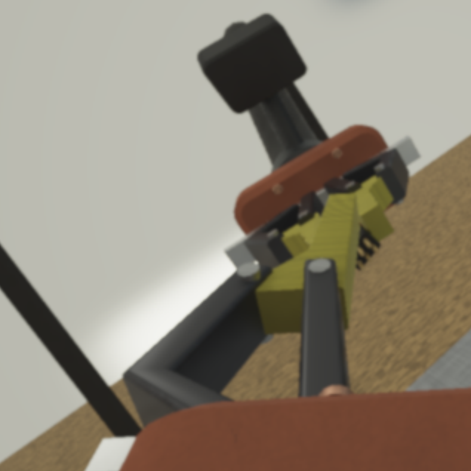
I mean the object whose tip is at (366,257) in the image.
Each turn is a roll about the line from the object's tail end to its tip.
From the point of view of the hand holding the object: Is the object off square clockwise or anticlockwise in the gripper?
Clockwise
